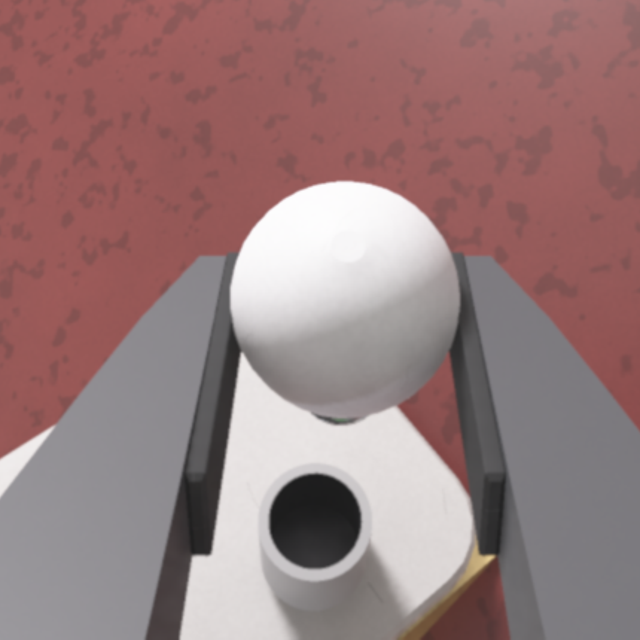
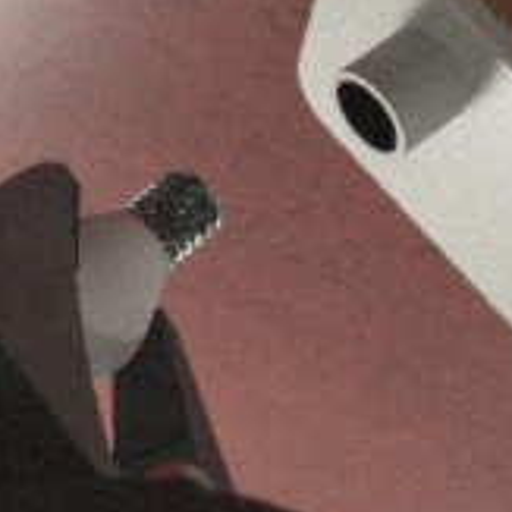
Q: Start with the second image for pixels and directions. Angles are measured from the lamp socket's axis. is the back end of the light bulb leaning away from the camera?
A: no
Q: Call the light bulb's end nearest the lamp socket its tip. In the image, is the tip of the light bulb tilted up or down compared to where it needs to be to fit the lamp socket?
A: up
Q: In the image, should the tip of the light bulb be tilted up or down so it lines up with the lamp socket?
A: down
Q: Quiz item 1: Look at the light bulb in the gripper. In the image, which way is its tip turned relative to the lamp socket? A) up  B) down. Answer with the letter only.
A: A
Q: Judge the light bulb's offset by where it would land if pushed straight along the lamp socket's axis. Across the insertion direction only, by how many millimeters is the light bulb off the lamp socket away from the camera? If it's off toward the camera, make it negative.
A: +6 mm
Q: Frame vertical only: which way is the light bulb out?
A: Toward the top
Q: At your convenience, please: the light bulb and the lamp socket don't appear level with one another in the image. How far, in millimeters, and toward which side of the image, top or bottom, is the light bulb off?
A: Toward the top, 5 mm
